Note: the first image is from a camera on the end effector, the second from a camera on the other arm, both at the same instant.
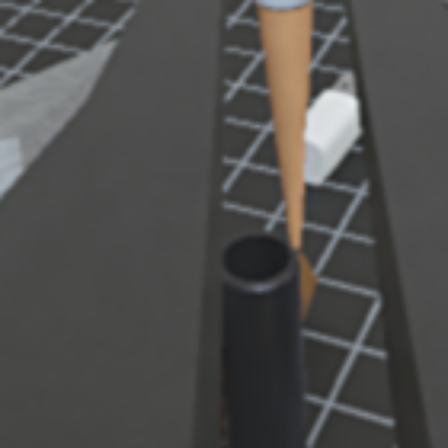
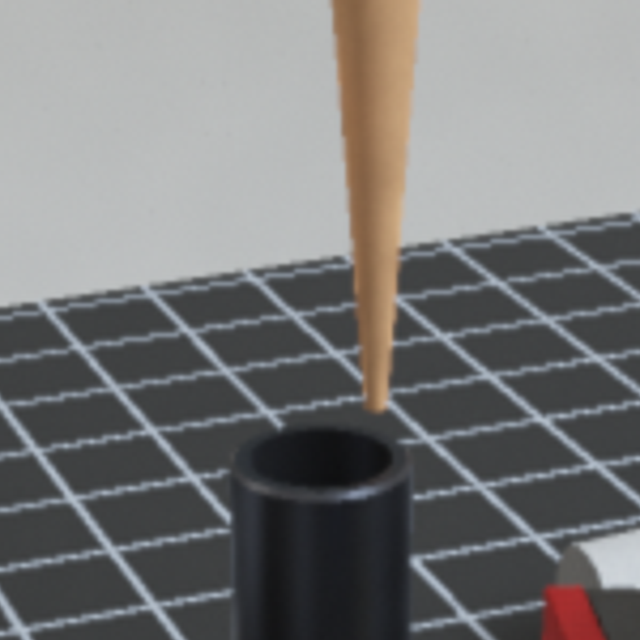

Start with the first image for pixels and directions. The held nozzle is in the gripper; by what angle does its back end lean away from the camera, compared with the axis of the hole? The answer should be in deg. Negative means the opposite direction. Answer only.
0.0
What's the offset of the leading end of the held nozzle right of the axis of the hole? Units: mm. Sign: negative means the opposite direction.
6.0
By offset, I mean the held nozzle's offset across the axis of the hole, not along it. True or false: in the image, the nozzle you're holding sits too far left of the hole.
False
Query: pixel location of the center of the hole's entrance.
(256, 257)
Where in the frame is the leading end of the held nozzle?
(295, 244)
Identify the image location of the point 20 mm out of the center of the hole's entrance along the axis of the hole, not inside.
(249, 147)
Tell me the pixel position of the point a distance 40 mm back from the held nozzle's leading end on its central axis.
(285, 12)
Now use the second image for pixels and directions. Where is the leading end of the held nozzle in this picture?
(375, 407)
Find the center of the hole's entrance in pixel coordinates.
(320, 457)
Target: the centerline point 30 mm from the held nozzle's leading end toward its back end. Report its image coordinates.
(375, 3)
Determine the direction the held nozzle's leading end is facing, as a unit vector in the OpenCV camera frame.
[0.05, 0.91, 0.41]
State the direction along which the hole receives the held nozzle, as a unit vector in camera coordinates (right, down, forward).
[0.05, 0.91, 0.41]
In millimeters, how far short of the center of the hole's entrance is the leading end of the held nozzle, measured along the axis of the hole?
2.0 mm
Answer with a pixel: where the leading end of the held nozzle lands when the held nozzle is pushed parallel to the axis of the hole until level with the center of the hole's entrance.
(375, 432)
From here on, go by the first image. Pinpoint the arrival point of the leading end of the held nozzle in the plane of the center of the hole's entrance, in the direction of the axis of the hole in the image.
(296, 254)
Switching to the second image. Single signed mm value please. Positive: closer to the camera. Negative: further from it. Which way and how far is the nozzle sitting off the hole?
-4.5
